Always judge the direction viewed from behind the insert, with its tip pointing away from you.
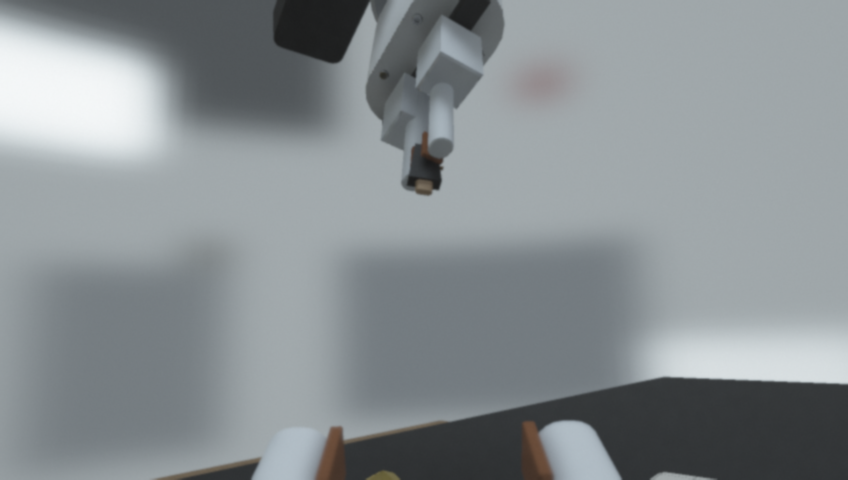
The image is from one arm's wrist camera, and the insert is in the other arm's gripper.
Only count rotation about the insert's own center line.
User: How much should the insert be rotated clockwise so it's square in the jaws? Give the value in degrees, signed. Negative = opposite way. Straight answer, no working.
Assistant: -20

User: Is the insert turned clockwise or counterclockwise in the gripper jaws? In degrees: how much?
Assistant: 20° clockwise
